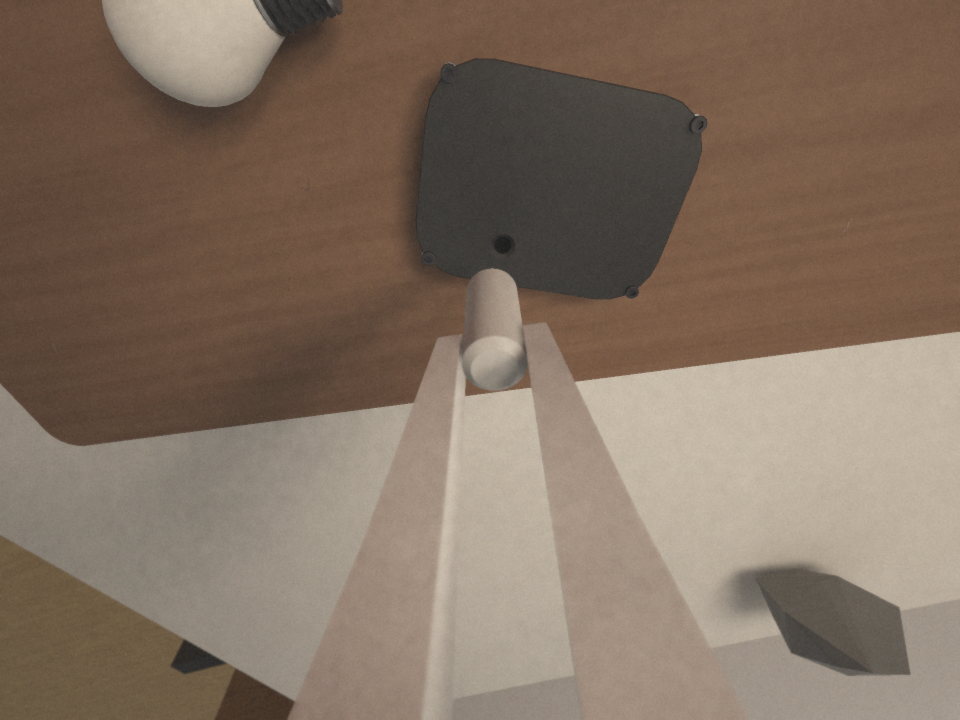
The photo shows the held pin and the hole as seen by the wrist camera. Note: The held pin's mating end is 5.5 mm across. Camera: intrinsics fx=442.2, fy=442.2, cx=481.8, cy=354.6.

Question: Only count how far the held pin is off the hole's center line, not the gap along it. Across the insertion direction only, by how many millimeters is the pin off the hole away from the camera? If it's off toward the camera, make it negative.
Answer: +2.4 mm

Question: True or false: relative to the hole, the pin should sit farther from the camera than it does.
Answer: False

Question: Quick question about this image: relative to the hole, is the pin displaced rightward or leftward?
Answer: It's displaced leftward.

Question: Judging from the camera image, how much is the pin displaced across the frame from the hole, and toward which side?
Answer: 4.4 mm toward the left
